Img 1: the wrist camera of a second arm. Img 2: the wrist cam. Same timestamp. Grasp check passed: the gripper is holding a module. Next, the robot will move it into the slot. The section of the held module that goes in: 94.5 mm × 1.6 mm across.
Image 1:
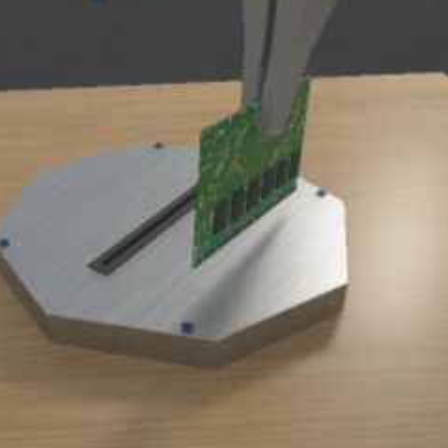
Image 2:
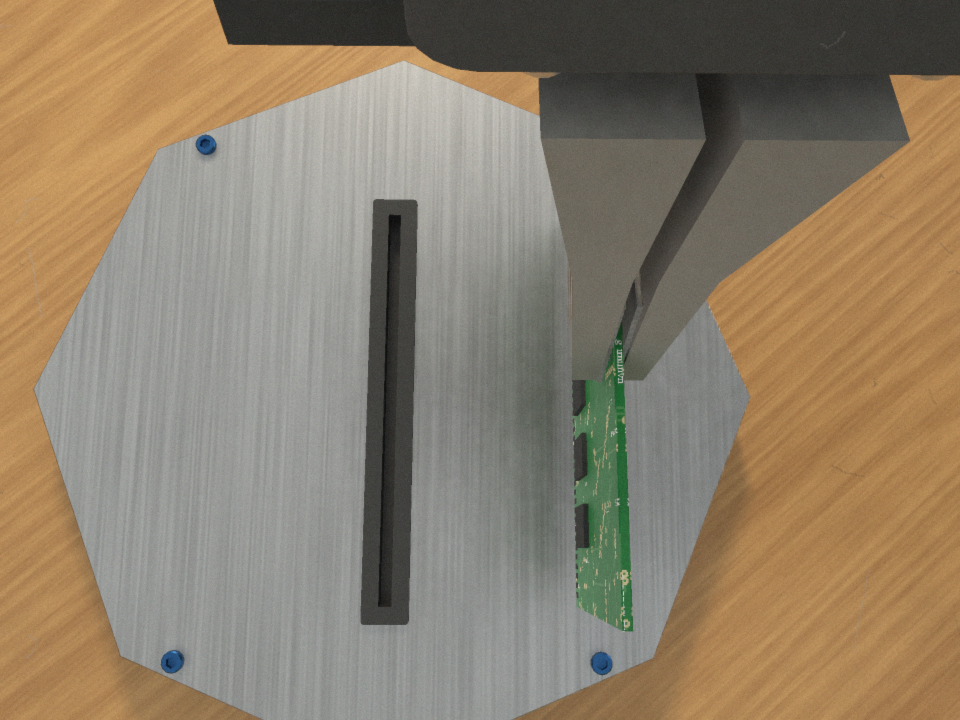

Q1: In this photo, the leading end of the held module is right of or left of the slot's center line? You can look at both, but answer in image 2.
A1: right

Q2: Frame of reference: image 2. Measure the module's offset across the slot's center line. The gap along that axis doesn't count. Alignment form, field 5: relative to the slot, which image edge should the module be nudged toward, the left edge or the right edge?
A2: Left edge

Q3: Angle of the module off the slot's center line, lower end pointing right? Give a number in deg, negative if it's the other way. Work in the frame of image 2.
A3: 1

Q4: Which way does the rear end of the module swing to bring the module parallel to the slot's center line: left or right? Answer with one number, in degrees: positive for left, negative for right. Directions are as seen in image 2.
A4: -1

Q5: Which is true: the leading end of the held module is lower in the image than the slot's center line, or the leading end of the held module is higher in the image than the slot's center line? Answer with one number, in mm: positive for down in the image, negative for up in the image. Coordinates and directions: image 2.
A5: -1.3

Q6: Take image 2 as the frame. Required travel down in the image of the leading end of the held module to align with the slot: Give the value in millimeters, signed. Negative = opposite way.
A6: 1.3

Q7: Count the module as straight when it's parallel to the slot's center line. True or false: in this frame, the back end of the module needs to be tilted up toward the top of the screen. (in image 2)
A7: False
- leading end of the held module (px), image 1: x=249, y=225
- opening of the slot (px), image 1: x=164, y=217
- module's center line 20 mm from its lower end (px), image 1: x=254, y=183
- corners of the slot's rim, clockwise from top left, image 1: x=101, y=262, x=211, y=179, x=216, y=180, x=107, y=265
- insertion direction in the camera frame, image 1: [0.03, 0.87, 0.49]
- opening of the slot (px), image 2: x=389, y=403
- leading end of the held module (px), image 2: x=575, y=393
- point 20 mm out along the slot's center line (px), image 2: x=381, y=394
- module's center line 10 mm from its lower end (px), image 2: x=580, y=384
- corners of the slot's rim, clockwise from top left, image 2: x=388, y=218, x=400, y=218, x=391, y=602, x=378, y=602
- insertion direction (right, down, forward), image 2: [-0.02, 0.15, 0.99]
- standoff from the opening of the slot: 10.9 mm
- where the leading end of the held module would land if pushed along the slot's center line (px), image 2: x=569, y=398
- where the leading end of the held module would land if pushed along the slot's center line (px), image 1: x=248, y=245
